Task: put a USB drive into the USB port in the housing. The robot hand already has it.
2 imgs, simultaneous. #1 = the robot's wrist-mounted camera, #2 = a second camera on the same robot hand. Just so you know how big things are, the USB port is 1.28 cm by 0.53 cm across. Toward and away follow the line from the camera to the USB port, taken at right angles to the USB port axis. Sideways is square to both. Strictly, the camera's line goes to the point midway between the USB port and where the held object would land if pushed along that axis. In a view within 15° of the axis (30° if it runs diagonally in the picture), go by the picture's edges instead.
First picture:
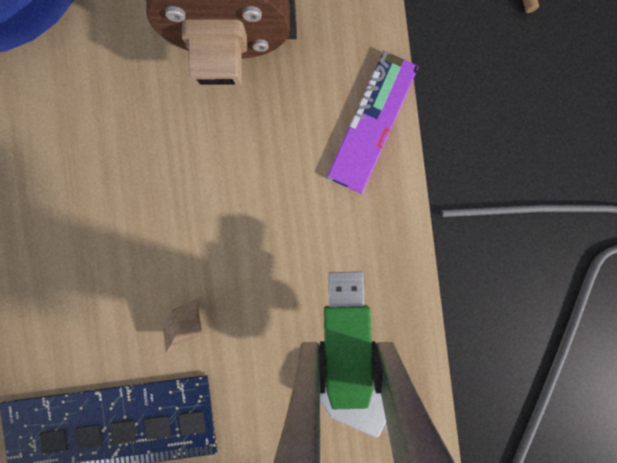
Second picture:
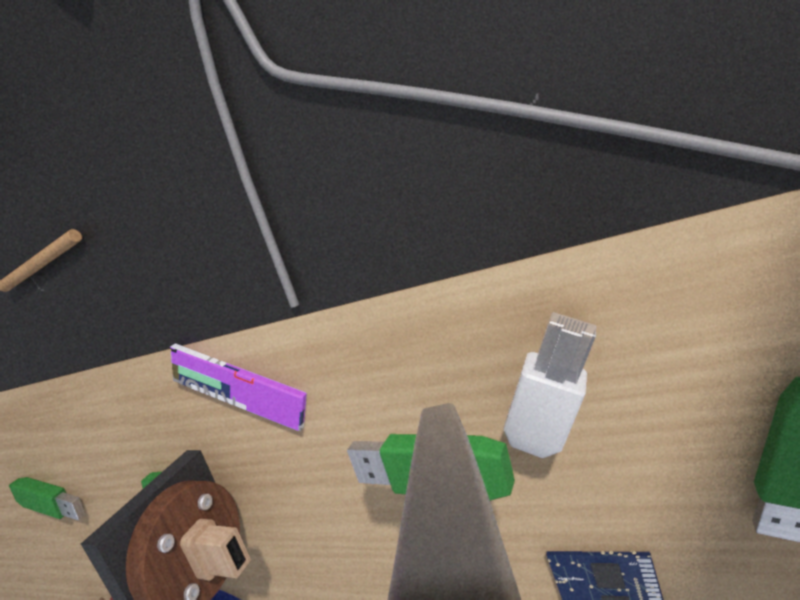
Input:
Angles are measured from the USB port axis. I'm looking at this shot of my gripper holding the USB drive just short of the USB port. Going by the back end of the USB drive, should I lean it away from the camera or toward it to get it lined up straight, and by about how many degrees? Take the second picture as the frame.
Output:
Away from the camera, 3°
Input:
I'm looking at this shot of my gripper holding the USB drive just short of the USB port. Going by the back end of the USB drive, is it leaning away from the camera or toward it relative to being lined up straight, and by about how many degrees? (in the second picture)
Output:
Toward the camera, 3°
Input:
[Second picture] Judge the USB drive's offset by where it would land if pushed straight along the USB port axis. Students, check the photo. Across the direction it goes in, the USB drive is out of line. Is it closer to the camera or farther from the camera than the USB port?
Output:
Closer
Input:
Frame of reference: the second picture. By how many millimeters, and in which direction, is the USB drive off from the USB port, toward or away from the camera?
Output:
32.4 mm toward the camera
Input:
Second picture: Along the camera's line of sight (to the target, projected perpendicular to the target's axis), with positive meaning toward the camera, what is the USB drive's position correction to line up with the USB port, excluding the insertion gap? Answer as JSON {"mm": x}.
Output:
{"mm": -32.4}
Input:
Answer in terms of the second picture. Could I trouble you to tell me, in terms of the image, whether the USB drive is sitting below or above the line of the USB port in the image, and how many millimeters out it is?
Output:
Above, 30.4 mm
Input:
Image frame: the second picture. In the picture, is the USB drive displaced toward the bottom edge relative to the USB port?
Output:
No
